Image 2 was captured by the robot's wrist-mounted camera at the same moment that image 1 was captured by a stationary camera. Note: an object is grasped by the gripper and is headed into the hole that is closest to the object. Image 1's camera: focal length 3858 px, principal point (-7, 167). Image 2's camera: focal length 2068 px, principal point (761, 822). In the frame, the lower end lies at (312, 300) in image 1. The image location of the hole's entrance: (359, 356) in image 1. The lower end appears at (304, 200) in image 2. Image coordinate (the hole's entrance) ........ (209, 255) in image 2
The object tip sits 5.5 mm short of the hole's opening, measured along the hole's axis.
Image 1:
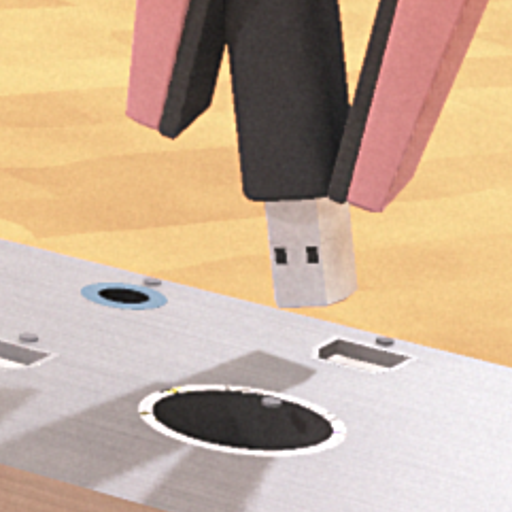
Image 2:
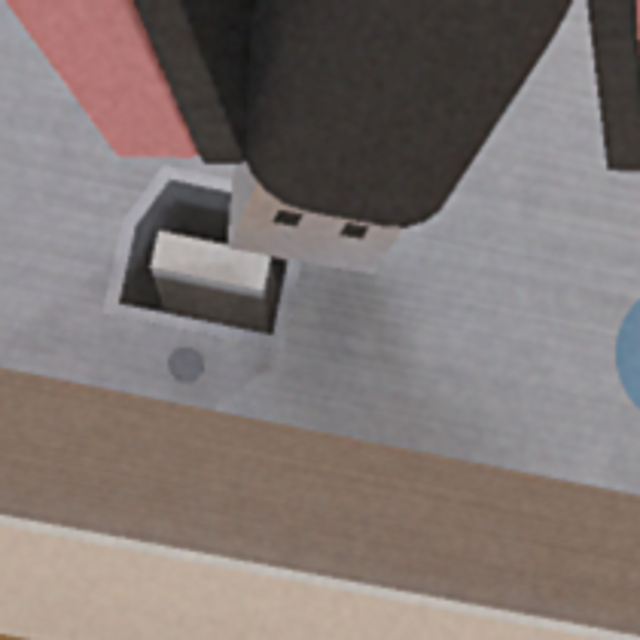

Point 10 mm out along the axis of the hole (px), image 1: (370, 267)
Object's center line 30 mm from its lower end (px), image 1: (283, 23)
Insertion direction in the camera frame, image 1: [-0.10, 0.96, 0.26]
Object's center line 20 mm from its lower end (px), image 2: (386, 35)
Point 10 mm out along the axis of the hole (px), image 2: (191, 177)
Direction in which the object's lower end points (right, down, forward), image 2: [-0.39, 0.11, 0.91]
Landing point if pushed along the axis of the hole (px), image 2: (309, 242)
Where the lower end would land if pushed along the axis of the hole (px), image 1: (306, 349)

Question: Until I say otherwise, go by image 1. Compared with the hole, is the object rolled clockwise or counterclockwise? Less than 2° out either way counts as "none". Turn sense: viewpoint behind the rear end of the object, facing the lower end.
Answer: Counterclockwise

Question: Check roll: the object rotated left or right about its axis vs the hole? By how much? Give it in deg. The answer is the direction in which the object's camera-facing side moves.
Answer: Right, 7°

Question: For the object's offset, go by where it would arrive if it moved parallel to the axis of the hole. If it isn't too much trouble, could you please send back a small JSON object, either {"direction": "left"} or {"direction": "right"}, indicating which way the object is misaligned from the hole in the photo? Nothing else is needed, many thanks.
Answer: {"direction": "left"}

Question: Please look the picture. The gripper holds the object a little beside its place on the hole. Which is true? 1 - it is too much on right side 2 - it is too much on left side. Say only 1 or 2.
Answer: 2

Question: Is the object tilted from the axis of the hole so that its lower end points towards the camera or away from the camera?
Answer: Towards

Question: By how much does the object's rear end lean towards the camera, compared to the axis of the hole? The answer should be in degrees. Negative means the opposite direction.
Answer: -5
